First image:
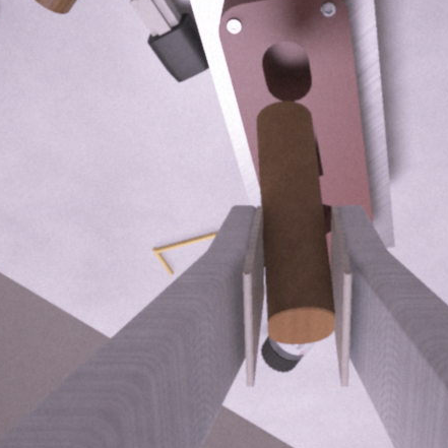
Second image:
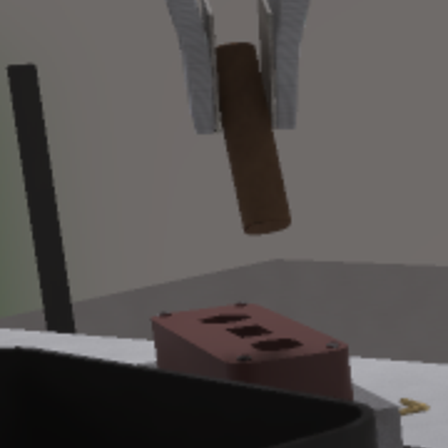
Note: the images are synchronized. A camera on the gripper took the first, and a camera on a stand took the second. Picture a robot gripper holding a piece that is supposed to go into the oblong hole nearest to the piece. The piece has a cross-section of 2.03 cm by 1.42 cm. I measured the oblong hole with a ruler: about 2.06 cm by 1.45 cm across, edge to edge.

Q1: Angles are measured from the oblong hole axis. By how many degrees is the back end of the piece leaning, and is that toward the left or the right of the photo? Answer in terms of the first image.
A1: 3°, toward the right.

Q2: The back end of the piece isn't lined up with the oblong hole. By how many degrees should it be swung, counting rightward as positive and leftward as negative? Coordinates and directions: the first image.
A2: -3°

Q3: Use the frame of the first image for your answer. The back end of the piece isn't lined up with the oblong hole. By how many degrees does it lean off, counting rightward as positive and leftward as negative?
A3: +3°

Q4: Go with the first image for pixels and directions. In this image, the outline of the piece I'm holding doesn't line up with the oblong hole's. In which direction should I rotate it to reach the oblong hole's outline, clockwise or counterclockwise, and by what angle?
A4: Counterclockwise, 10°.

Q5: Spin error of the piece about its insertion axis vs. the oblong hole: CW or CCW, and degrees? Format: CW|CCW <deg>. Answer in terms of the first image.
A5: CW 10

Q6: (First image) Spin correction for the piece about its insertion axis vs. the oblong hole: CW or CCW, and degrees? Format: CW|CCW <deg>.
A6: CCW 10

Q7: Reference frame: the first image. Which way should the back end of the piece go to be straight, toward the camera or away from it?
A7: Toward the camera, by 17°.

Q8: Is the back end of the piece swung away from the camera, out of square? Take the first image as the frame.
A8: Yes

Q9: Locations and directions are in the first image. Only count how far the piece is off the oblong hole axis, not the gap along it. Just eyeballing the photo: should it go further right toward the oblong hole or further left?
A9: It should go further right.

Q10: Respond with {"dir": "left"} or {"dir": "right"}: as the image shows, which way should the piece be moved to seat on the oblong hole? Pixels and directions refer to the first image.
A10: {"dir": "right"}

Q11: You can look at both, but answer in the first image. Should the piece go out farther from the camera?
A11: Yes
